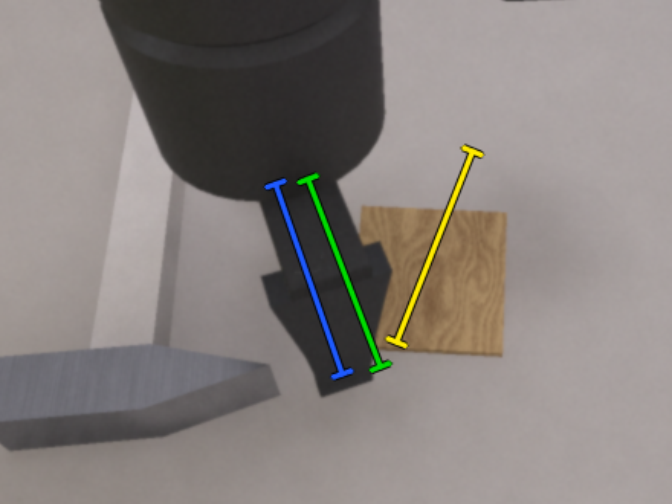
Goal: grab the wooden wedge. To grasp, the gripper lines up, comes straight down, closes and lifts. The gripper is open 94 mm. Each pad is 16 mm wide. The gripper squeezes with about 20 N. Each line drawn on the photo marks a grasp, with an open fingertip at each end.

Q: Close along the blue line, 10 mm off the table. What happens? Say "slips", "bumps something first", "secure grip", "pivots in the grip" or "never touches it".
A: never touches it
